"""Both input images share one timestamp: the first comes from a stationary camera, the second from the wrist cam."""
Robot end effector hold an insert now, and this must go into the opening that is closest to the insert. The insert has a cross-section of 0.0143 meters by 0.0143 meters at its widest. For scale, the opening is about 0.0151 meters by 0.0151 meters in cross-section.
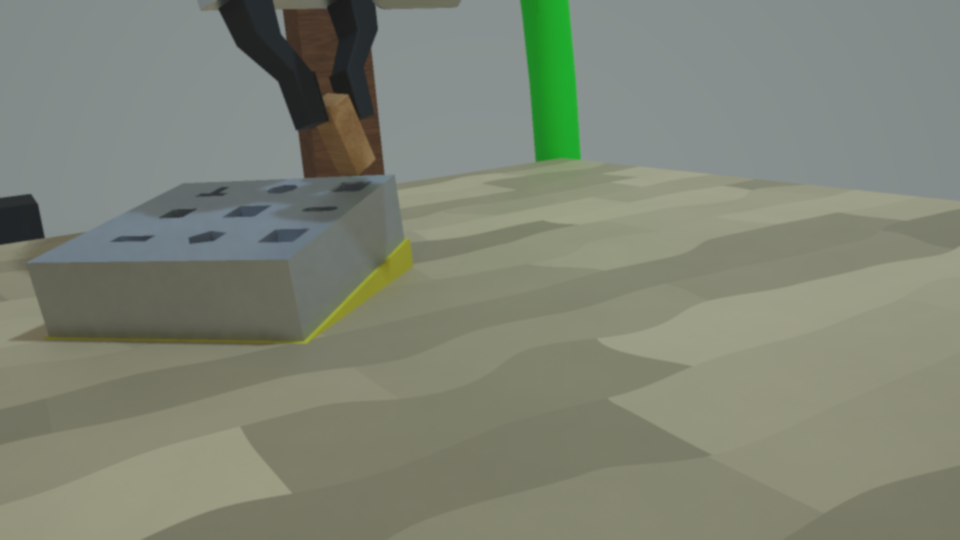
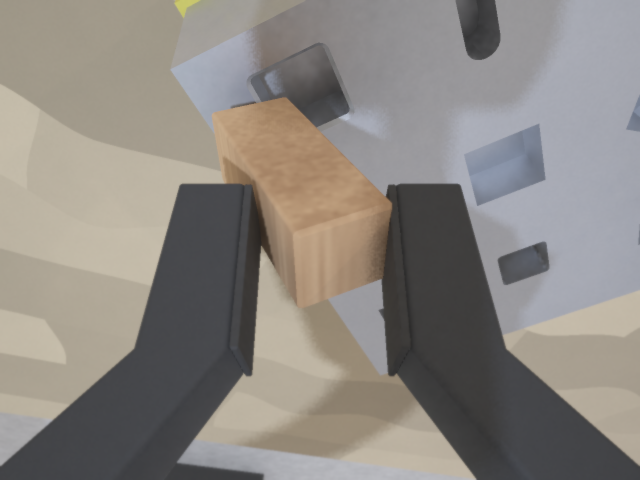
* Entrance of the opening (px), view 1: [350, 186]
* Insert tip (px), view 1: [357, 166]
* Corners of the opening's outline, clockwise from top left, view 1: [329, 191], [342, 182], [371, 181], [359, 190]
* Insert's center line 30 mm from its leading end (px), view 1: [333, 113]
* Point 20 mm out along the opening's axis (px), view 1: [343, 145]
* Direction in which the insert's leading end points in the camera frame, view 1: [0.29, 0.76, 0.58]
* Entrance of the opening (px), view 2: [302, 98]
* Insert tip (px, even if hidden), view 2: [253, 138]
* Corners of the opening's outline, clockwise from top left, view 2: [248, 81], [322, 45], [352, 113], [284, 144]
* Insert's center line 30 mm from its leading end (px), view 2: [323, 231]
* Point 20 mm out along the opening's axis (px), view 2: [313, 154]
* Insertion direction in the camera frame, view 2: [-0.12, -0.68, 0.72]
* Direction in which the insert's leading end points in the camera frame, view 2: [-0.43, -0.59, 0.68]
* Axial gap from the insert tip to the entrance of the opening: 6.8 mm
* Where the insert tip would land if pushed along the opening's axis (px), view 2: [252, 120]
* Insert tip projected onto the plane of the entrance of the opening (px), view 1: [359, 180]
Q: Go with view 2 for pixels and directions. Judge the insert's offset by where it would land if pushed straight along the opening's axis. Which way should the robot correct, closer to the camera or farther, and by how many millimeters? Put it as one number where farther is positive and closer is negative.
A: -3.9 mm
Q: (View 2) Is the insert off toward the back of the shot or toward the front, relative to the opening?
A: Toward the back
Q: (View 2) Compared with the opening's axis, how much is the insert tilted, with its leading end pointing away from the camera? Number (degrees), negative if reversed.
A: 1
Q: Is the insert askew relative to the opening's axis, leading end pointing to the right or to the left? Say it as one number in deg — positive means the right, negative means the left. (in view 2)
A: -19
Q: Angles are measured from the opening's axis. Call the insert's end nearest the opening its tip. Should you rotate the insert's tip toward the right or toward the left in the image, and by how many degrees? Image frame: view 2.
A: Toward the right, 19°
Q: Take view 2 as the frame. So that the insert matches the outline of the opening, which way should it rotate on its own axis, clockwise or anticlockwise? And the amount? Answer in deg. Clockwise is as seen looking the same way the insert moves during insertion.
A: Anticlockwise, 23 degrees
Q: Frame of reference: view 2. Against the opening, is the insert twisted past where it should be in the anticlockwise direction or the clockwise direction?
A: clockwise
